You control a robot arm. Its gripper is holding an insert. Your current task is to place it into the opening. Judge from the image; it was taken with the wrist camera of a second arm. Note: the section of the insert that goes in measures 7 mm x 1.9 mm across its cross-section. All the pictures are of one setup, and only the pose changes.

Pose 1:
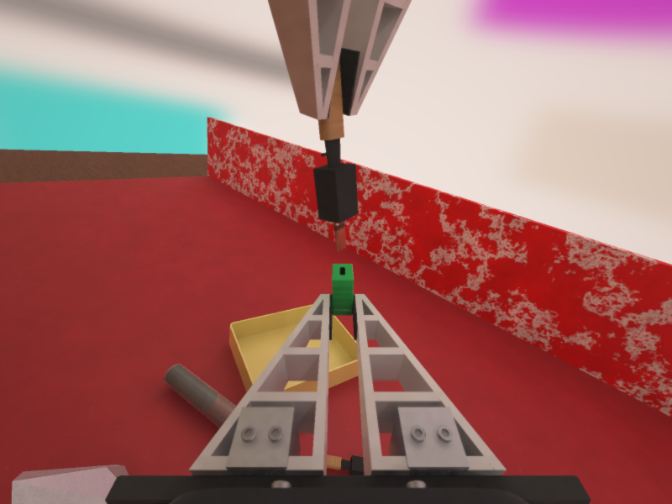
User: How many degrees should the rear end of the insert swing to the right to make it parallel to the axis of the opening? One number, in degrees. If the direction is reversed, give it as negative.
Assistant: +5
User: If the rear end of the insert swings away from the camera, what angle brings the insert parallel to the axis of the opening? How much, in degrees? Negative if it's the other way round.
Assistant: -1
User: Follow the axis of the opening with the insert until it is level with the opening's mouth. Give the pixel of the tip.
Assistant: (341, 269)
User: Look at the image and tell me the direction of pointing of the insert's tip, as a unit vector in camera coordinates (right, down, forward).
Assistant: [0.08, 0.89, 0.45]

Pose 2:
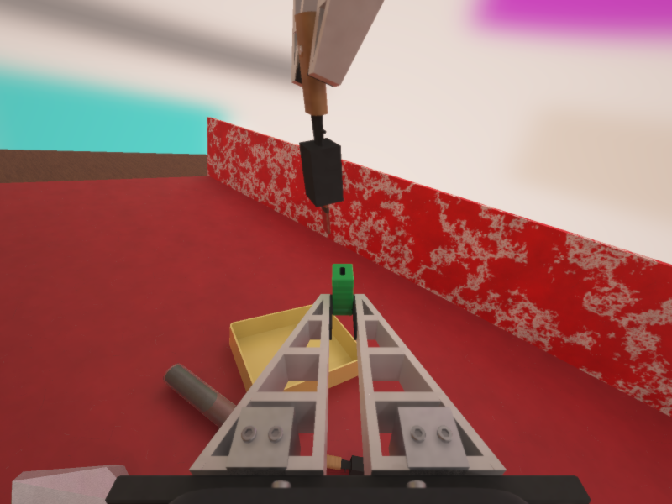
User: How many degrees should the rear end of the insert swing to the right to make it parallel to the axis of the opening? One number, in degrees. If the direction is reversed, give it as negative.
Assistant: +3
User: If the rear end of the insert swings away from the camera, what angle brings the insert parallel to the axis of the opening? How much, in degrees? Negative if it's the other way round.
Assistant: +8
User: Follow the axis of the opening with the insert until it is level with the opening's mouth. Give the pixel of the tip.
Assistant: (327, 270)
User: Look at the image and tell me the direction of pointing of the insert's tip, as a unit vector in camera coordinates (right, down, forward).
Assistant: [0.06, 0.81, 0.58]

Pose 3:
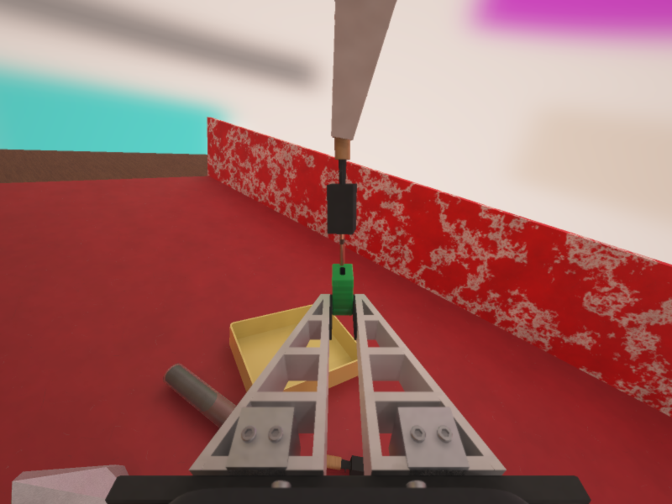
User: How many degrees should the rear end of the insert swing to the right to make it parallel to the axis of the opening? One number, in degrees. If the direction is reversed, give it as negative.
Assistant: 0
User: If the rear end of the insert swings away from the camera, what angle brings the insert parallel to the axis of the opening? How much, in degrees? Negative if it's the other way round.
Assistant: -12
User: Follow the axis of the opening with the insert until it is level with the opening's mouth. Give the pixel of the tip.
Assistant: (342, 267)
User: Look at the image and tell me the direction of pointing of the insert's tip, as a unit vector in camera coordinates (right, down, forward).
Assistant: [0.00, 0.96, 0.27]

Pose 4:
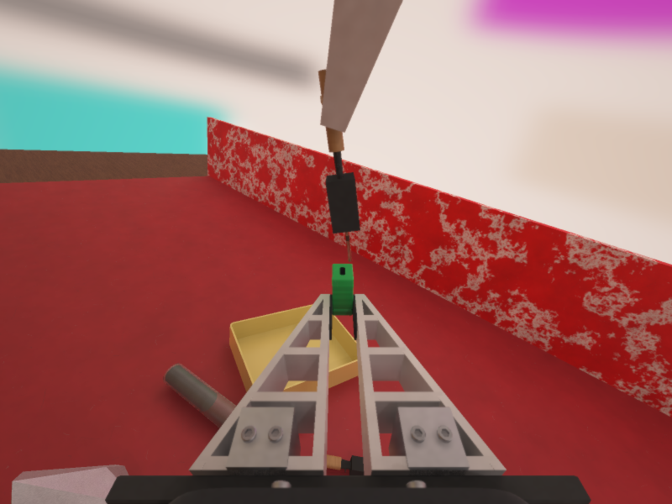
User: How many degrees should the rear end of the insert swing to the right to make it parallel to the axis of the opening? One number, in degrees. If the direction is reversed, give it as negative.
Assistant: +7
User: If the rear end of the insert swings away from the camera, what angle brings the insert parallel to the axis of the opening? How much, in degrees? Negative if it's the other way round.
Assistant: -1
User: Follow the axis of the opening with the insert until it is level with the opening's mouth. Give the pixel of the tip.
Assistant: (349, 271)
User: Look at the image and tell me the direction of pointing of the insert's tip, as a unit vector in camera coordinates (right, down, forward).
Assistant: [0.13, 0.89, 0.43]

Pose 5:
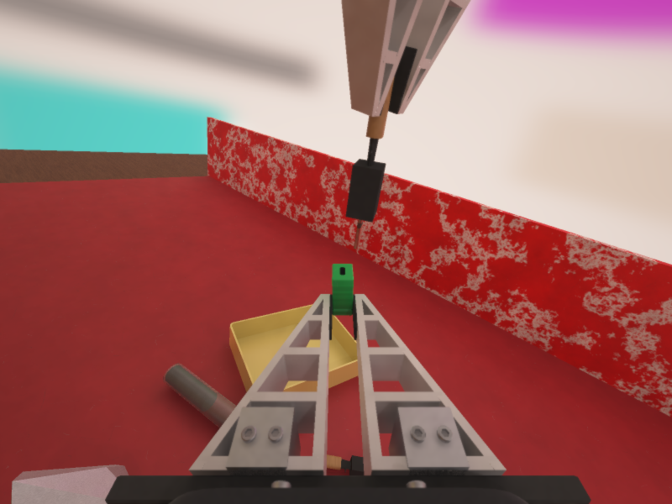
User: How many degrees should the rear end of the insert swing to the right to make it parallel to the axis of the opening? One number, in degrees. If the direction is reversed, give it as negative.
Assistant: -6
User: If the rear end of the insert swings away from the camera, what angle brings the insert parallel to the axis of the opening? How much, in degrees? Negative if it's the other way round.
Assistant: +2
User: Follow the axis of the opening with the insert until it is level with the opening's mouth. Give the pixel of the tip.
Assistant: (355, 268)
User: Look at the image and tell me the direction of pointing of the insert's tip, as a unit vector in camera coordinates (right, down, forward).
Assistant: [-0.11, 0.86, 0.50]

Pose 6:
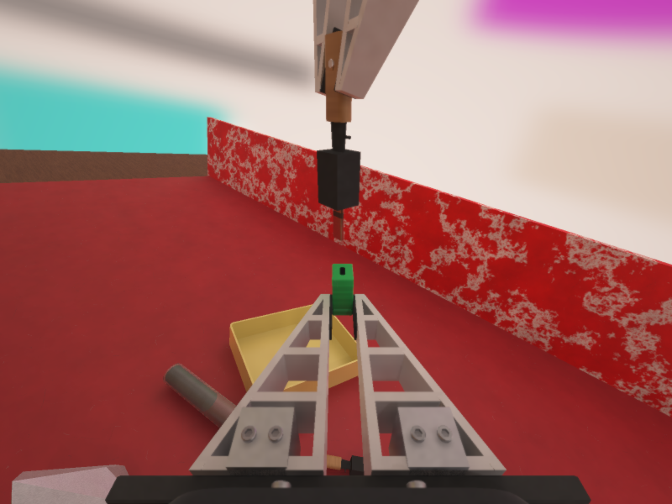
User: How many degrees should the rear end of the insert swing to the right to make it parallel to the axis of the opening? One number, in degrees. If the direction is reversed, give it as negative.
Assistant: 0
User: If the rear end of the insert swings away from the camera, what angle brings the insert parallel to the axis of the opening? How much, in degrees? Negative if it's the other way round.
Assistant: 0
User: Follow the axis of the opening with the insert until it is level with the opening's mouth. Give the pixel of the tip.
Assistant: (338, 270)
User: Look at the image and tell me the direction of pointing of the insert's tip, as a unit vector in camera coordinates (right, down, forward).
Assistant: [0.00, 0.89, 0.46]

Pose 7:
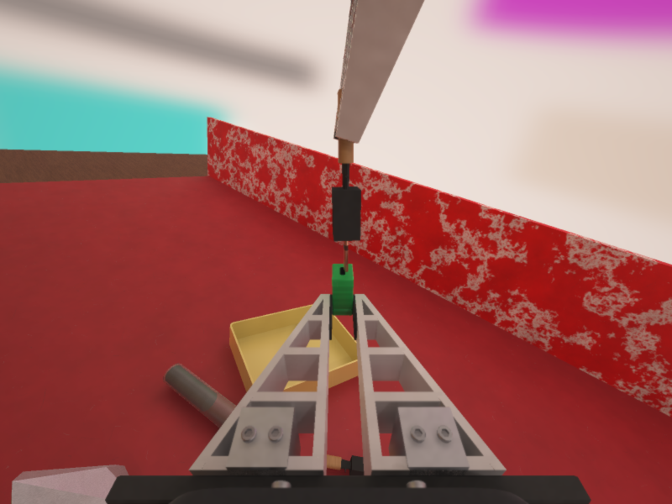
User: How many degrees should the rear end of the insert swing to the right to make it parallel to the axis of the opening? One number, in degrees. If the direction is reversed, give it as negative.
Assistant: +1
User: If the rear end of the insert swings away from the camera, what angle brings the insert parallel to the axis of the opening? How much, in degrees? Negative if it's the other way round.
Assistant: -8
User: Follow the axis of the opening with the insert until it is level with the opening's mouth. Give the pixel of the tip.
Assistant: (345, 272)
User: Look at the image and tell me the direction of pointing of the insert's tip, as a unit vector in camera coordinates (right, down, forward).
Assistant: [0.01, 0.95, 0.33]

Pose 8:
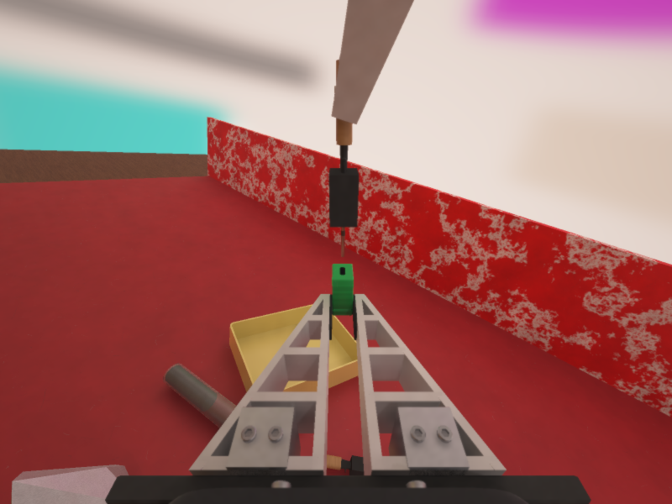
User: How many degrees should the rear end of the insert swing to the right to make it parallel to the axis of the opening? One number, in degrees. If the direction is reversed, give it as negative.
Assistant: 0
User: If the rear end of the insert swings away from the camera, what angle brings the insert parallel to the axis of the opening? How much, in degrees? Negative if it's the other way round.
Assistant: 0
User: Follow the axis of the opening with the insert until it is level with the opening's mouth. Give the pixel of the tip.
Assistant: (342, 271)
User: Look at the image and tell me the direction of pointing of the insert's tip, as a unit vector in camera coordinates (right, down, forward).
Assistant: [0.00, 0.89, 0.46]
